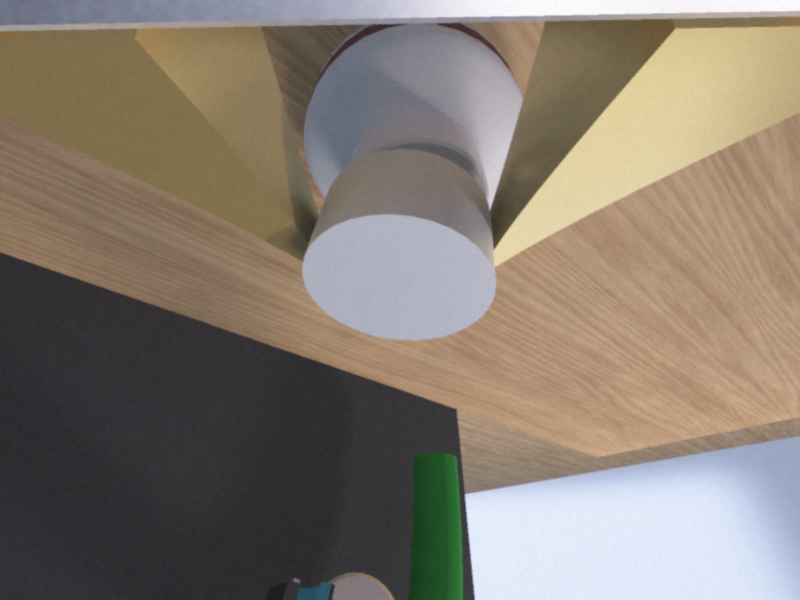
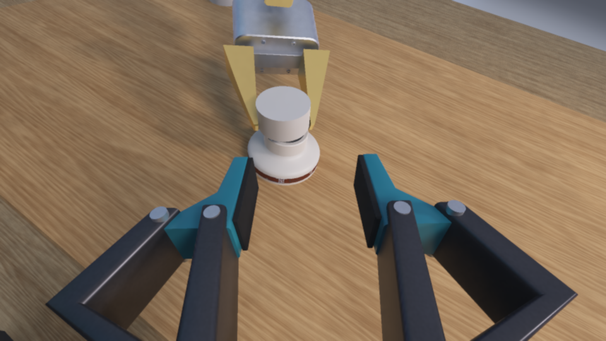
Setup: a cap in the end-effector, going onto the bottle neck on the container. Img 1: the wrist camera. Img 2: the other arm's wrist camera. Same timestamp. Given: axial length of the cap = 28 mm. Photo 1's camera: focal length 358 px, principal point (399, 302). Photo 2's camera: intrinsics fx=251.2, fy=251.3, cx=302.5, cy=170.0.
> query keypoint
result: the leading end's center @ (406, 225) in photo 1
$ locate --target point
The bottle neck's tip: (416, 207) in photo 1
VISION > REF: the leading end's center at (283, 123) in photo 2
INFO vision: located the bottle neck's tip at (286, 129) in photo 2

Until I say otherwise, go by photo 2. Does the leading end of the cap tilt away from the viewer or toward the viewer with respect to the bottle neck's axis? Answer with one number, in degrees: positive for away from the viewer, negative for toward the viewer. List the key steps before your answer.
Leading end at (283, 123)
20 mm back along its center line: (283, 109)
If it were straight, that would be at (285, 109)
The difference has a component of 0.2 px toward the viewer
At about 0.61 px/mm, that's 0.2 / 0.61 = 0.3 mm
Its tail end leans asin(0.3 / 20) = 1° that way, so its leading end points away from the viewer
Final answer: 1
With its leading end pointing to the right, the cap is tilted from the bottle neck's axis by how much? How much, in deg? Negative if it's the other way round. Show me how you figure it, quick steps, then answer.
Leading end at (283, 123)
20 mm back along its center line: (283, 109)
If it were straight, that would be at (285, 109)
The difference has a component of 1.8 px to the left
At about 0.96 px/mm, that's 1.8 / 0.96 = 1.9 mm
Its tail end leans asin(1.9 / 20) = 5° that way, so its leading end points to the right
Final answer: 5
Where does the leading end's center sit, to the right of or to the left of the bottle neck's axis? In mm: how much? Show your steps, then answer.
Leading end at (283, 123), bottle neck at (286, 129)
Gap along the axis ≈ 9.5 mm
Pushed straight on, it lands at (283, 129)
Its miss has a component of 3.4 px to the left
Scale that way ≈ 0.88 px/mm
Offset = 3.4 / 0.88 = 3.9 mm
Final answer: left, 3.9 mm
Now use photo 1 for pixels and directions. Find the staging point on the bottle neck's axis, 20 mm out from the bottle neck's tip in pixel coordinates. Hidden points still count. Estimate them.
(418, 247)
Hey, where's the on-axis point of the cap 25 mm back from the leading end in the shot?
(398, 281)
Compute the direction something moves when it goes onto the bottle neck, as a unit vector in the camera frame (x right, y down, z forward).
[0.00, -0.80, 0.60]
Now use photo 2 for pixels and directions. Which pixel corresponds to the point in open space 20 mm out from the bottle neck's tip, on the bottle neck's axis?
(288, 116)
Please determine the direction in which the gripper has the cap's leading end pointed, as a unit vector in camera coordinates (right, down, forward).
[-0.04, 0.60, 0.80]
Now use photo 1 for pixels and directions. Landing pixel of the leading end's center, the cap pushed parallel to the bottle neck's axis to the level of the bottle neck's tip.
(406, 208)
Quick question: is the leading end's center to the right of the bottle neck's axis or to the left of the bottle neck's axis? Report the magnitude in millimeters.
left, 3.9 mm
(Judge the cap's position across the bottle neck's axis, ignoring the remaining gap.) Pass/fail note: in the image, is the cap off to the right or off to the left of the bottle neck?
Off to the left
